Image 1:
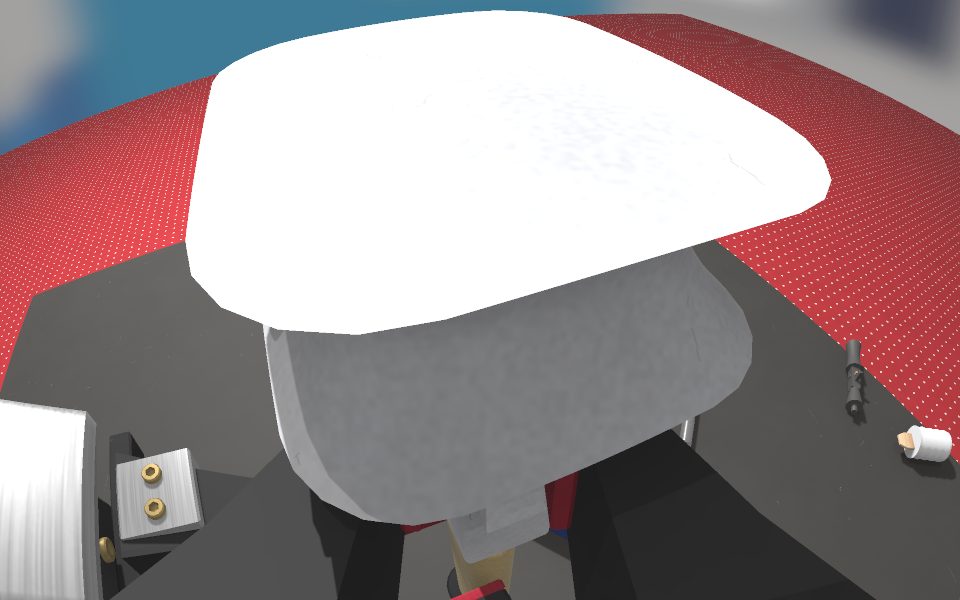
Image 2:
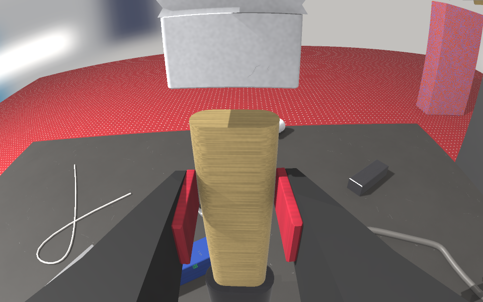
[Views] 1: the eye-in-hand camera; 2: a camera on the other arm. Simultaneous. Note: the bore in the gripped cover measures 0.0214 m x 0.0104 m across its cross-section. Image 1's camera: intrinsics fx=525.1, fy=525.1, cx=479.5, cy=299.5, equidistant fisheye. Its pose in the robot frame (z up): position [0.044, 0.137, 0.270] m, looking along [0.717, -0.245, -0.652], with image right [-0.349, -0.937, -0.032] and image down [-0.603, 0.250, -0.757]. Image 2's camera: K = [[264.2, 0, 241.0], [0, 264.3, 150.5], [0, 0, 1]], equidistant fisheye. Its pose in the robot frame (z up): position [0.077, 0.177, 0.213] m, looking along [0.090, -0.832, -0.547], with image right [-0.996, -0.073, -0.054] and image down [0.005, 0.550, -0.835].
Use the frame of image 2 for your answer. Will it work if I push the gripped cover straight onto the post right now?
Yes. It's lined up and straight, so slide it straight on.
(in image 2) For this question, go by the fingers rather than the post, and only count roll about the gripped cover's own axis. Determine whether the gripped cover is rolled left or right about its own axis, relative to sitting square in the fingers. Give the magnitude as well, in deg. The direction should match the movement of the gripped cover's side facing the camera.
Right, 22 degrees
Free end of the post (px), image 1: (477, 506)
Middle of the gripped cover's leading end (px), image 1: (478, 483)
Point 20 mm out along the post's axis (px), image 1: (474, 447)
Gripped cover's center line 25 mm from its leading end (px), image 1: (474, 387)
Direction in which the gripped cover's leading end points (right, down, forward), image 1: [0.02, 0.73, 0.68]
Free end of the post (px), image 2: (234, 117)
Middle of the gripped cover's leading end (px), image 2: (234, 77)
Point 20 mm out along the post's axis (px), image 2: (231, 24)
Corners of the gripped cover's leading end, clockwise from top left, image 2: (183, 69), (289, 69), (299, 89), (166, 89)
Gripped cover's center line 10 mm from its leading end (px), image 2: (233, 28)
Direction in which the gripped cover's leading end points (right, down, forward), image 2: [0.01, 0.84, 0.55]
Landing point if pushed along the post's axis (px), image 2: (235, 117)
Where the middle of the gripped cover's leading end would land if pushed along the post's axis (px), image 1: (479, 507)
